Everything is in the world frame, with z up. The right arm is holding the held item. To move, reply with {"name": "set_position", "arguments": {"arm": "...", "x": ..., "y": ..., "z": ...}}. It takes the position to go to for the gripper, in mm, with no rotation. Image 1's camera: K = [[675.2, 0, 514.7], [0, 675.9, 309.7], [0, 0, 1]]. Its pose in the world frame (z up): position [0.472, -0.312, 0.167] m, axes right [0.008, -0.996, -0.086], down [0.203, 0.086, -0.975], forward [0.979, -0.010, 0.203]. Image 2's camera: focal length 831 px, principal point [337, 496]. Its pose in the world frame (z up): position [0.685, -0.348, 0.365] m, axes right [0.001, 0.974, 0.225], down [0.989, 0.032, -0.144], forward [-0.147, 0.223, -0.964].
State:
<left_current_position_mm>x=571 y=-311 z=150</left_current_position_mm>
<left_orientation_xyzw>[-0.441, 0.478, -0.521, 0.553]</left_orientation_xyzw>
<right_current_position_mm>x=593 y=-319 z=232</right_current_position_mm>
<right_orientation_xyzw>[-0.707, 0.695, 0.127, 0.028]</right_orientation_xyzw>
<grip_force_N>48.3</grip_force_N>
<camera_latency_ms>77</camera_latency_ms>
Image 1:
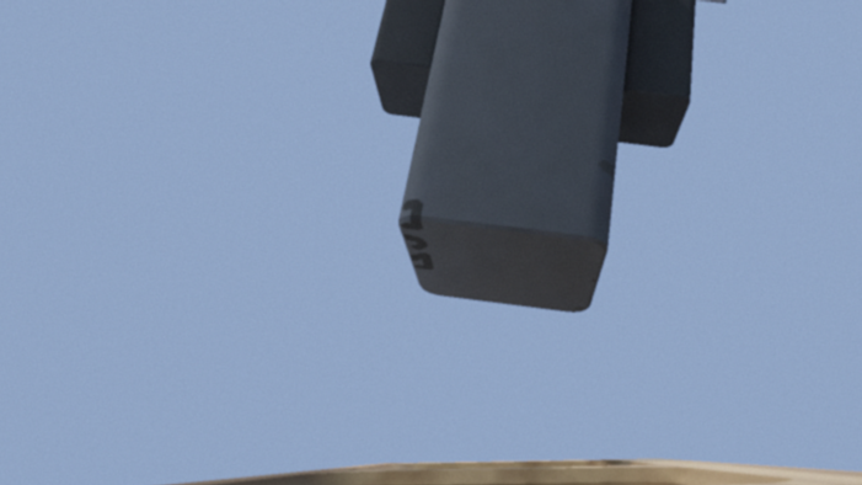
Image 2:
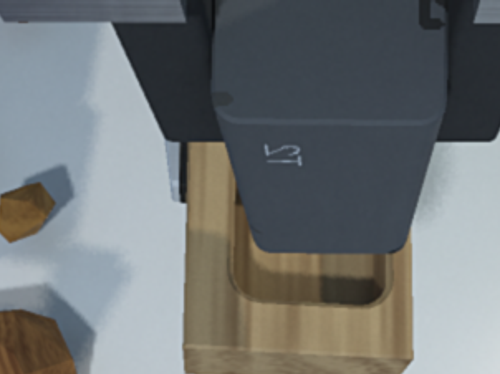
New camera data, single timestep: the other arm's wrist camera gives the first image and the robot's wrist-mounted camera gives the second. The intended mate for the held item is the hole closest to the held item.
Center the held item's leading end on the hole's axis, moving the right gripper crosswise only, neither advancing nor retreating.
{"name": "set_position", "arguments": {"arm": "right", "x": 588, "y": -319, "z": 232}}
